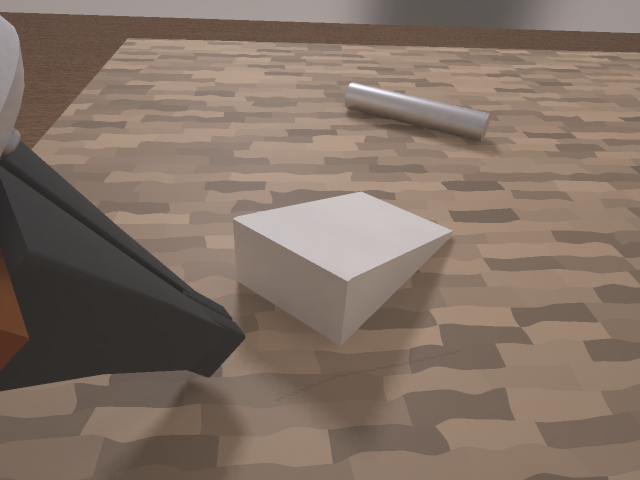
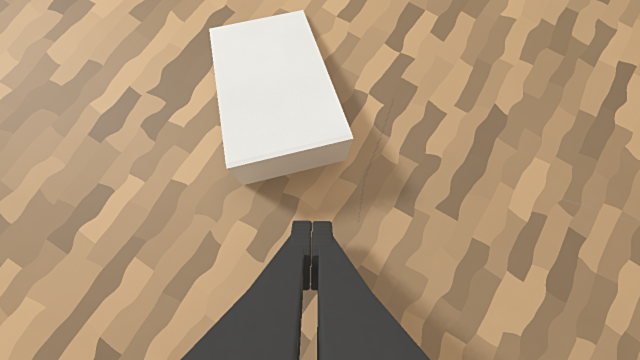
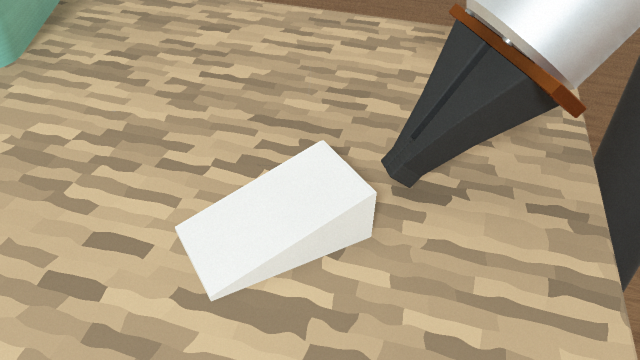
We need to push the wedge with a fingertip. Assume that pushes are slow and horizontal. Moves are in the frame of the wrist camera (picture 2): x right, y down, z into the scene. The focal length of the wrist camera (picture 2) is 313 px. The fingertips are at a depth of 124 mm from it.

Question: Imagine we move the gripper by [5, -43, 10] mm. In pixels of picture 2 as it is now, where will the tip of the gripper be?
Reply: [324, 134]

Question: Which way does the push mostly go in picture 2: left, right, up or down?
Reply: up

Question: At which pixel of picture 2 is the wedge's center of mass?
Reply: [278, 104]

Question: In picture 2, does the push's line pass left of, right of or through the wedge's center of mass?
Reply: Right of it

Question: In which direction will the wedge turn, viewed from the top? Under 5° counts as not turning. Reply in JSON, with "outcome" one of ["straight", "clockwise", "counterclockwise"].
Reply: {"outcome": "counterclockwise"}
